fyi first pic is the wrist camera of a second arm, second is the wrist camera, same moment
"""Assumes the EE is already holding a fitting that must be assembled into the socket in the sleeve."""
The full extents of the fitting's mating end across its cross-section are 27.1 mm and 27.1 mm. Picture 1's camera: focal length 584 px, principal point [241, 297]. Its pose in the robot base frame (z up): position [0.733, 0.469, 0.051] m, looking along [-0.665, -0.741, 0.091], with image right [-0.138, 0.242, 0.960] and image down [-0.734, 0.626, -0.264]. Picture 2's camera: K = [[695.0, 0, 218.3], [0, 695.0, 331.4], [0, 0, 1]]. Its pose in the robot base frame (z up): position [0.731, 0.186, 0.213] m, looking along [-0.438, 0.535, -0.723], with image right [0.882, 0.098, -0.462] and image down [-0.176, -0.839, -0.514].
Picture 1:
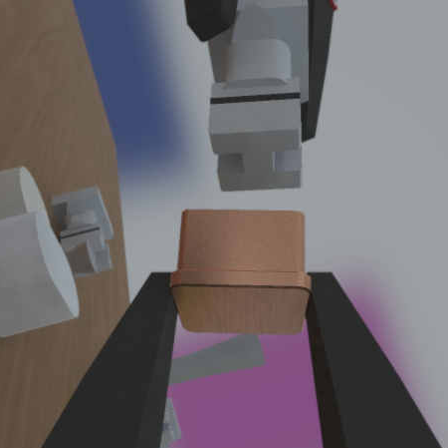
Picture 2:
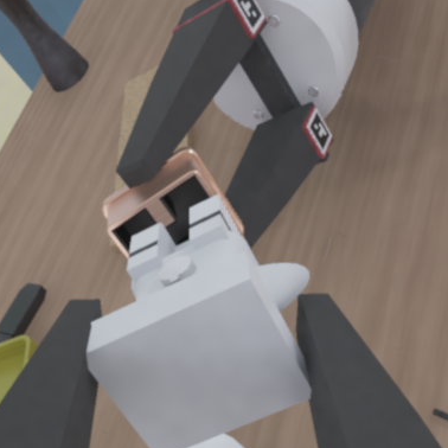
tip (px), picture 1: [257, 162]
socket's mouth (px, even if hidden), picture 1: [244, 238]
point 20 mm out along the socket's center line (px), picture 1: [246, 182]
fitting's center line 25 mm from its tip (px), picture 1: [258, 105]
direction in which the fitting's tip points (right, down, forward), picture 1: [-0.03, 0.87, -0.50]
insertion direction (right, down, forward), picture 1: [-0.04, 0.92, -0.38]
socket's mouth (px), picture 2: [180, 241]
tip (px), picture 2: [197, 252]
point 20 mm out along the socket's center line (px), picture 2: [186, 267]
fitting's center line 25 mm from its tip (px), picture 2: [198, 297]
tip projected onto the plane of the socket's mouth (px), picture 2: [188, 223]
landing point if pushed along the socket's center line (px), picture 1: [255, 230]
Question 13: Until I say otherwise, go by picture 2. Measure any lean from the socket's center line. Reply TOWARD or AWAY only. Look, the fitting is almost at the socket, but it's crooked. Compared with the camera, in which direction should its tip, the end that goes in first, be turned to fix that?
AWAY
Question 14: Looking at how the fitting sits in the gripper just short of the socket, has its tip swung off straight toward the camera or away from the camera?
Its tip has swung 3° toward the camera.
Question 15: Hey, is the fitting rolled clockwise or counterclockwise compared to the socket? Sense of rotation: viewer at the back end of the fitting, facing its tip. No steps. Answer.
clockwise
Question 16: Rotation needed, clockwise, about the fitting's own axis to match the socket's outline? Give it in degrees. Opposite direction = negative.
-5
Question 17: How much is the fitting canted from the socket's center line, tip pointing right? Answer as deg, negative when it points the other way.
7
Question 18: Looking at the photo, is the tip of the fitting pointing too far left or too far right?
It's pointing too far right.
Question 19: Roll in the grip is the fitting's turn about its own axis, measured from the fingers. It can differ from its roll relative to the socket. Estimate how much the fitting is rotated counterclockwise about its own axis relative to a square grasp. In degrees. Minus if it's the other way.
26
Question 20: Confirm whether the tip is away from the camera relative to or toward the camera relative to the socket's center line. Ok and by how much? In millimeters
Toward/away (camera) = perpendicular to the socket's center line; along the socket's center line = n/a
toward, 5.2 mm
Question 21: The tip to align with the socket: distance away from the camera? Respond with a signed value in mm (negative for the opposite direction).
5.2
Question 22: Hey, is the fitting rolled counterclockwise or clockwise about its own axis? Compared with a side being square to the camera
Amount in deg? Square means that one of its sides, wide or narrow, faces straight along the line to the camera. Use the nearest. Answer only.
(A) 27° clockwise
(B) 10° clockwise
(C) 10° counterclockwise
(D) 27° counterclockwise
D
